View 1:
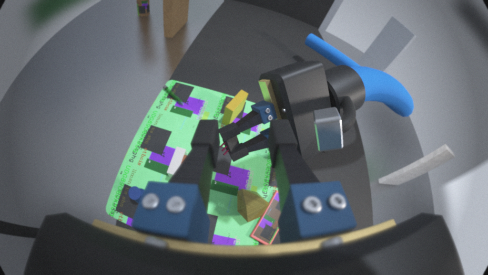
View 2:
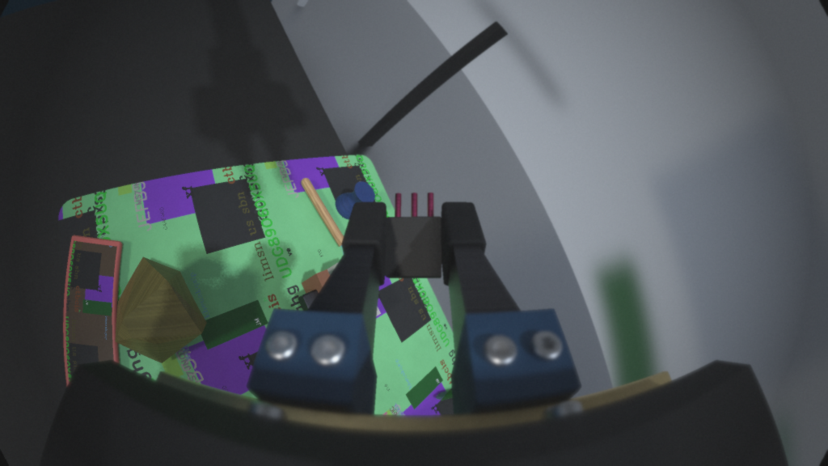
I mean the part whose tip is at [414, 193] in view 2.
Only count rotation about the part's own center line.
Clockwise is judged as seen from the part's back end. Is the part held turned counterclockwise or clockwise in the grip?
Counterclockwise

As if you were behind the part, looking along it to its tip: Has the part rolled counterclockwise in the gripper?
Yes

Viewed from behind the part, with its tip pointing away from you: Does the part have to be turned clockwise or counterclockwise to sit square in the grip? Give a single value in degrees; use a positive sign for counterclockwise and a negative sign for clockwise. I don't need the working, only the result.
-4.2
